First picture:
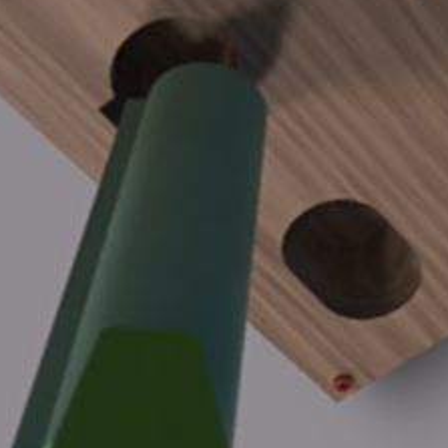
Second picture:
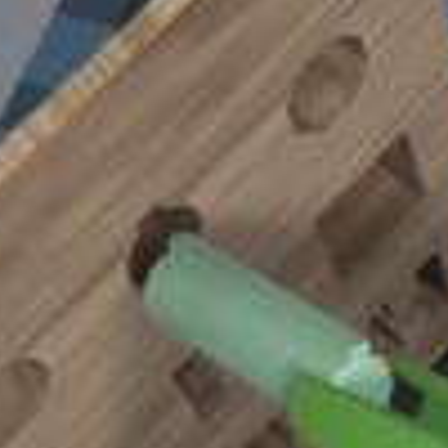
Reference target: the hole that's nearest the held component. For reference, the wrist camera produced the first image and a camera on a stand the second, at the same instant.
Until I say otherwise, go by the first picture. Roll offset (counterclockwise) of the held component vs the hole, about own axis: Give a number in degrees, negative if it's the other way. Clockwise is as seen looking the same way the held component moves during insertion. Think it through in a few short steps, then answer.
Across its tip, its midline runs from (146, 107) to (271, 107)
Matched to the hole, that would run from (160, 133) to (259, 79)
So it's rolled about 33° clockwise
=> -33
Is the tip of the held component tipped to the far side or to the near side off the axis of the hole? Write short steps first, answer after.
Tip at (208, 107)
30 mm back along its center line: (184, 223)
If it were straight, that would be at (222, 204)
The difference has a component of 18.4 px to the far side
At about 4.97 px/mm, that's 18.4 / 4.97 = 3.7 mm
Its tail end leans asin(3.7 / 30) = 7° that way, so its tip points to the near side
=> Near side
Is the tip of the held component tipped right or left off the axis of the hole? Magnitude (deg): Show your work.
Tip at (208, 107)
30 mm back along its center line: (184, 223)
If it were straight, that would be at (222, 204)
The difference has a component of 39.8 px left
At about 6.2 px/mm, that's 39.8 / 6.2 = 6.4 mm
Its tail end leans asin(6.4 / 30) = 12° that way, so its tip points right
=> Right, 12°
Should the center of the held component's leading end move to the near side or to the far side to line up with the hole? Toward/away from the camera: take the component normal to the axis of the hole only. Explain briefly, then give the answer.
The first picture: tip at (208, 107), hole at (176, 76)
The second picture: tip at (176, 284), hole at (164, 247)
Let g be the gap along the axis, d the offset away from the first picture's camera, and s the offset to the right in the first picture
s ≈ 5.6 mm
In the first picture it looks 6.5 mm out along the axis: 0.48 g + 0.88 d - 0.03 s = 6.5
In the second picture it looks 8.3 mm out along the axis: 0.85 g - 0.38 d + 0.36 s = 8.3
Solving: g = 8.7 mm, d = 2.8 mm
=> Near side
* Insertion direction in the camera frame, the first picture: [-0.08, -0.43, 0.90]
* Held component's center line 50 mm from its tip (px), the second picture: (299, 362)
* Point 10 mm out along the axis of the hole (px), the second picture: (191, 267)
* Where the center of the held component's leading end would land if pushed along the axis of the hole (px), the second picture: (153, 267)
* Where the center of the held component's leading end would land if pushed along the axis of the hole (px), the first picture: (204, 85)
